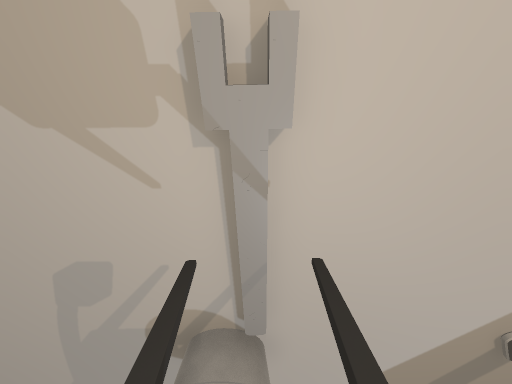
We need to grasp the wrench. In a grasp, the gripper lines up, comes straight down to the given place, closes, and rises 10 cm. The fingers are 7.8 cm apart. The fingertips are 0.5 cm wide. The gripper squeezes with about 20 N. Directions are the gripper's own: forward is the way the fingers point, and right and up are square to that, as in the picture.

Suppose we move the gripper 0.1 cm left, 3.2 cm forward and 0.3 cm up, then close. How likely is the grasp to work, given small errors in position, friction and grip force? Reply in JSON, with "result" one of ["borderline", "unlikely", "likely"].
{"result": "borderline"}
